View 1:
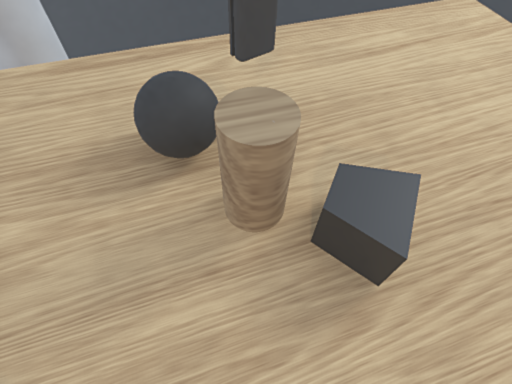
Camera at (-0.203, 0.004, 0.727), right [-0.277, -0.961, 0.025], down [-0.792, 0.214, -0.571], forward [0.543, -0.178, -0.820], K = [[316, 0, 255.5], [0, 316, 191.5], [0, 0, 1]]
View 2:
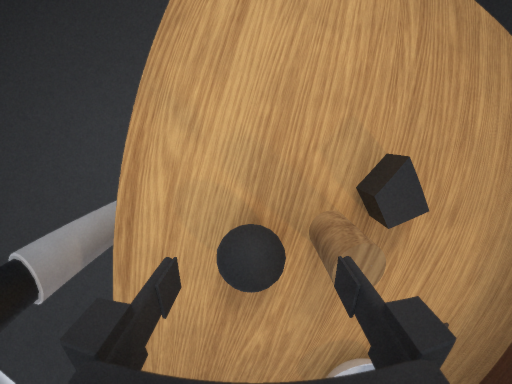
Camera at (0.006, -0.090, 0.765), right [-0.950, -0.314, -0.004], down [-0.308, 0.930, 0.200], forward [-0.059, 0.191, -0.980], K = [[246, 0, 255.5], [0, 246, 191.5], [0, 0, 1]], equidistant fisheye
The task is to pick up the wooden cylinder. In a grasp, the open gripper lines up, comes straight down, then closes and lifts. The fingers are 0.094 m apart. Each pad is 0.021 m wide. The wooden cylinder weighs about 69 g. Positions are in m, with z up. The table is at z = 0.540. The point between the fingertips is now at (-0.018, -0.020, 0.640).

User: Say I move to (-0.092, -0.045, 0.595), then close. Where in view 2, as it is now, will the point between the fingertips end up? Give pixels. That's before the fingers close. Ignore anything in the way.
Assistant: (355, 239)

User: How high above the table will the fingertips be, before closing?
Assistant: 0.055 m

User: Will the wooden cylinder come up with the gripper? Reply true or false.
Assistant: true

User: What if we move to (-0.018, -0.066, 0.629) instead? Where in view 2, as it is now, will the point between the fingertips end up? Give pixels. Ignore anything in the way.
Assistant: (283, 197)

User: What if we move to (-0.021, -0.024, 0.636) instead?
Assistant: (264, 266)
